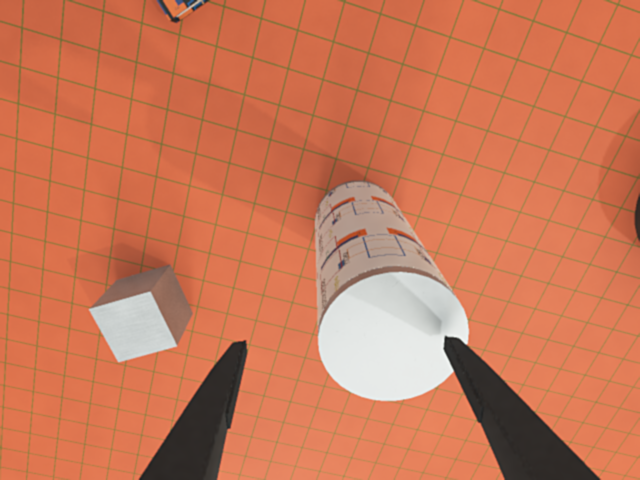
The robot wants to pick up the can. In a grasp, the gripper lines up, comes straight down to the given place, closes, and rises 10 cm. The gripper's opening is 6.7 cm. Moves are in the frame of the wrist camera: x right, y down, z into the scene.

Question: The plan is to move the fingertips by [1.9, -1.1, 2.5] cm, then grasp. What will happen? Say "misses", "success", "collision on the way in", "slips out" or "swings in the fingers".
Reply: success

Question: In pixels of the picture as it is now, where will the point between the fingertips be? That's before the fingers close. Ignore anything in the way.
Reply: [389, 303]
